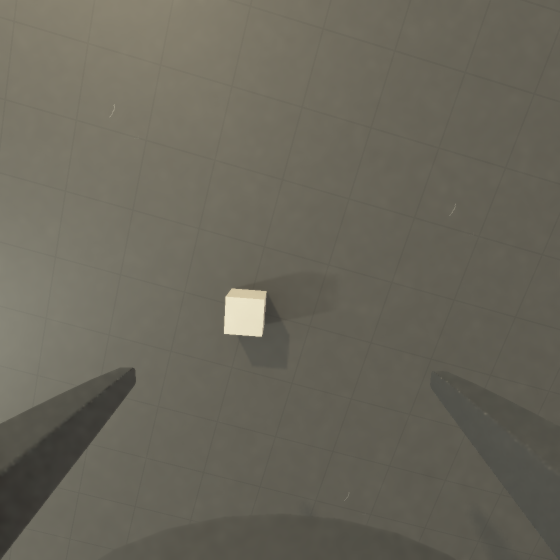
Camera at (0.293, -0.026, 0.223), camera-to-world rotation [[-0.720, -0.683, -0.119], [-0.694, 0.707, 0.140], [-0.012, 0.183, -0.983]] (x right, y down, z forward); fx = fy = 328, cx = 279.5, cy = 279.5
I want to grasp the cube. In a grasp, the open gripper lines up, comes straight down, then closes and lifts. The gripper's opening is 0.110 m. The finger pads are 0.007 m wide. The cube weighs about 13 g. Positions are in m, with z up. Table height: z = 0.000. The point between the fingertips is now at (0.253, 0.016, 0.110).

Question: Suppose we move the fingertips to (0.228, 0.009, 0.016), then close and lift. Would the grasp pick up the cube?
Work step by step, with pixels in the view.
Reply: Open fingertips: (234, 325) and (401, 327)
Their height above the table: 0.016 m
Way in: a finger hits the cube at (227, 325).
Answer: No.
